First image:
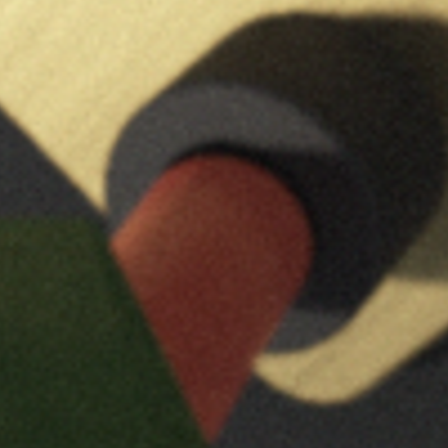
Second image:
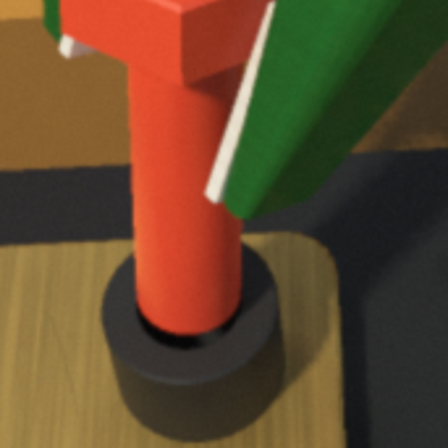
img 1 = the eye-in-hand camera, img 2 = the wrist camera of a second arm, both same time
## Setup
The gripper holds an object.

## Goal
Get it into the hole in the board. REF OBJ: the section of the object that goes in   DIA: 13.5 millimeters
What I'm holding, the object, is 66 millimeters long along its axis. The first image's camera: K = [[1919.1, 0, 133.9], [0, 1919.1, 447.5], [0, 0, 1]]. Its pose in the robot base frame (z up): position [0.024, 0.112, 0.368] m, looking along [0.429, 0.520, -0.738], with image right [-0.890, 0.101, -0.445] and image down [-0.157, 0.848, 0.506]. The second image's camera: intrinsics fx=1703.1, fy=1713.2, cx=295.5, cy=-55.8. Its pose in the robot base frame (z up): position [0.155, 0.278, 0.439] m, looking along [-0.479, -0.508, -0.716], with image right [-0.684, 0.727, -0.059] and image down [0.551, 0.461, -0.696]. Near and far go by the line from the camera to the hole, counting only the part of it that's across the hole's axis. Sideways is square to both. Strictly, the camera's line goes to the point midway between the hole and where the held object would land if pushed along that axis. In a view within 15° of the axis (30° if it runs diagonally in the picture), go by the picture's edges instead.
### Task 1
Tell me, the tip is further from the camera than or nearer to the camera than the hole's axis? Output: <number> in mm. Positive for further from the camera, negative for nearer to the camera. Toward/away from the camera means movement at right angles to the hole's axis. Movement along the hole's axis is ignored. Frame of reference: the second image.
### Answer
0.0

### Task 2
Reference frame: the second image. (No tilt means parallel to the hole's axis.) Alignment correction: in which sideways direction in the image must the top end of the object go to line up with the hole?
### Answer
Left

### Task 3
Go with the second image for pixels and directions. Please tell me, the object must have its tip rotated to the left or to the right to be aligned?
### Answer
To the right.

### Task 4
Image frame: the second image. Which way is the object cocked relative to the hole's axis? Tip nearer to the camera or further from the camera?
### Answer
nearer
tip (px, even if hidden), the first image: (231, 229)
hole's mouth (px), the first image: (235, 225)
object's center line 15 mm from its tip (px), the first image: (170, 322)
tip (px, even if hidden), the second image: (188, 299)
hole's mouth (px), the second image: (189, 302)
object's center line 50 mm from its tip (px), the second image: (186, 22)
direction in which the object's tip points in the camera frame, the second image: [-0.04, 0.75, 0.66]
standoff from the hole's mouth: 0.8 mm
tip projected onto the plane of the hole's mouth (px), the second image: (189, 302)
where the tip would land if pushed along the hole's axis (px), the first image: (235, 224)

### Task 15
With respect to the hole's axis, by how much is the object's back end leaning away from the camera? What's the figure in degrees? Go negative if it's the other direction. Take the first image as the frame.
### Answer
-4

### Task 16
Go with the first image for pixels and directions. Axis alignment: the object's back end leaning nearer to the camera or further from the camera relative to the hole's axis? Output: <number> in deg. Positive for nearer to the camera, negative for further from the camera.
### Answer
+4
